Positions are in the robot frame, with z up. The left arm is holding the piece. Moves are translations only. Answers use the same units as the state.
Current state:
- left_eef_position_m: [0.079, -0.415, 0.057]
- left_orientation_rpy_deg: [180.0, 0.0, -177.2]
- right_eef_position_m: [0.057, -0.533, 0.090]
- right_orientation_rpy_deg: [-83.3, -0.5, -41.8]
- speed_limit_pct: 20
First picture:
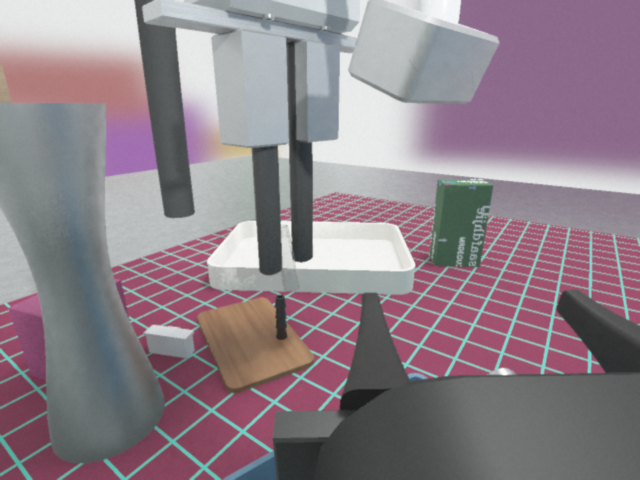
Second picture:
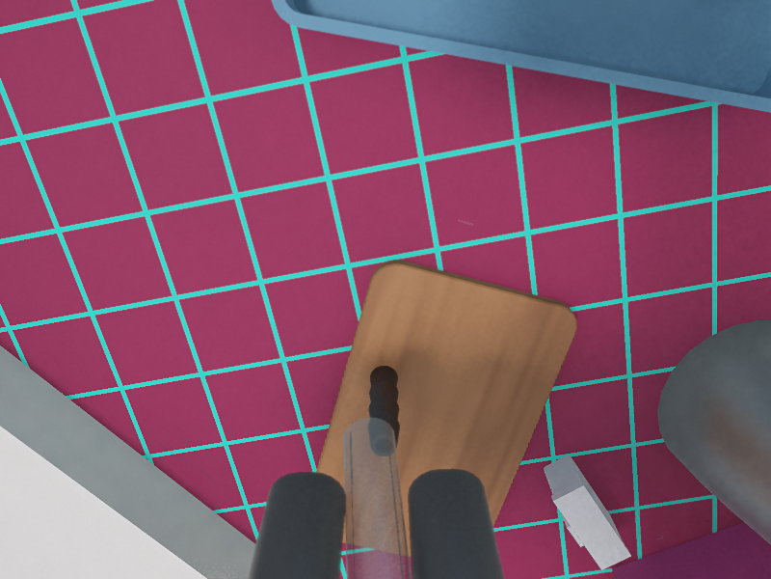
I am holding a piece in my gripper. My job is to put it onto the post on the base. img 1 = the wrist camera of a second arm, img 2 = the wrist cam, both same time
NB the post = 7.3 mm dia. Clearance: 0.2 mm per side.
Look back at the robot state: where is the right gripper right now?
[0.057, -0.533, 0.090]

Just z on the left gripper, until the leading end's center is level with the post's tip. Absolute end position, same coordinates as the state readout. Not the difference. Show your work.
Now at [0.079, -0.415, 0.057]
Move by [0.000, 0.000, -0.008]
x: 0.079 + 0.000 = 0.079
y: -0.415 + 0.000 = -0.415
z: 0.057 - 0.008 = 0.049
=> [0.079, -0.415, 0.049]

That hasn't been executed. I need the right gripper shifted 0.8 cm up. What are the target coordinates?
[0.057, -0.533, 0.098]
